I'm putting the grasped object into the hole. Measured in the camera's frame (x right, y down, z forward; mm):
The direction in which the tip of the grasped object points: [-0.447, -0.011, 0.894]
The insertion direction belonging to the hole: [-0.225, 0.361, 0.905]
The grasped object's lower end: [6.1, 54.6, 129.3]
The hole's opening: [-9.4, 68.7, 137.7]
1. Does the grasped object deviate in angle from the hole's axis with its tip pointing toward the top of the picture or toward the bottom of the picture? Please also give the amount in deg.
20.0° up
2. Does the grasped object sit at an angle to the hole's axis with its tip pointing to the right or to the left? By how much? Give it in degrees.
14.5° left
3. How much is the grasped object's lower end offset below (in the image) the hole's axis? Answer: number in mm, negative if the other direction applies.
-10.0
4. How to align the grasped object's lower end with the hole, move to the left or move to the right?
Left
